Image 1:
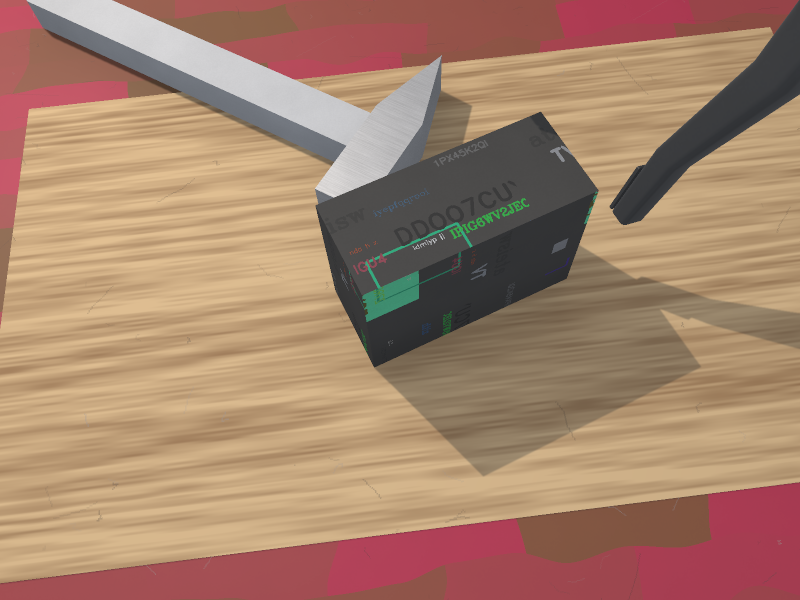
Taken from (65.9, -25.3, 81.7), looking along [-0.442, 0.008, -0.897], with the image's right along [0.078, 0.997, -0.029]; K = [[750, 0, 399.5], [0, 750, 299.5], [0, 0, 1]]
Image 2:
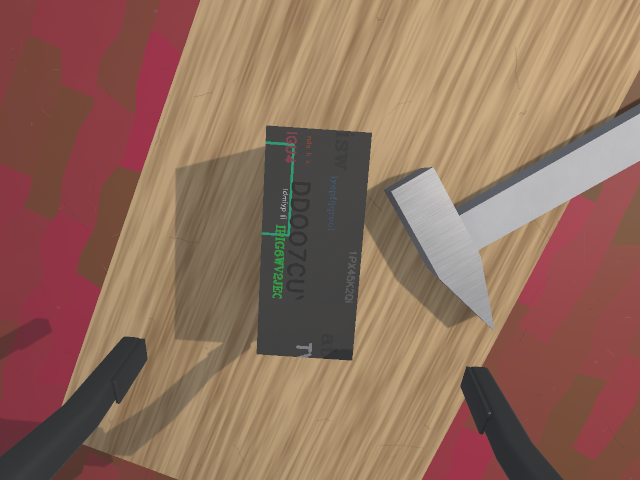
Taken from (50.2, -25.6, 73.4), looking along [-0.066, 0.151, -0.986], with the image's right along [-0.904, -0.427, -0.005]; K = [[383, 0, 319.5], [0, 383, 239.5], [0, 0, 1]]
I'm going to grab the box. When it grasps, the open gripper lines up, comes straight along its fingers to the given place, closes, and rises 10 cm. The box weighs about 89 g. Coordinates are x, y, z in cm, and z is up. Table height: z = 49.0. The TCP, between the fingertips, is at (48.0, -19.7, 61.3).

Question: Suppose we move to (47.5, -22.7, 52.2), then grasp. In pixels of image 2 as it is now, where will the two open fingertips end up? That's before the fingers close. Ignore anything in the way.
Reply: (247, 236) and (438, 253)

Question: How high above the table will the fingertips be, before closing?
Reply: 3.2 cm

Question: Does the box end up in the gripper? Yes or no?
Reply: Yes

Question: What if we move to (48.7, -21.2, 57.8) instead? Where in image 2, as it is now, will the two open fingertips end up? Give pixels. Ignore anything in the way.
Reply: (181, 275) and (436, 298)

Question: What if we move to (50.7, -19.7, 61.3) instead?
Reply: (70, 316) and (392, 343)
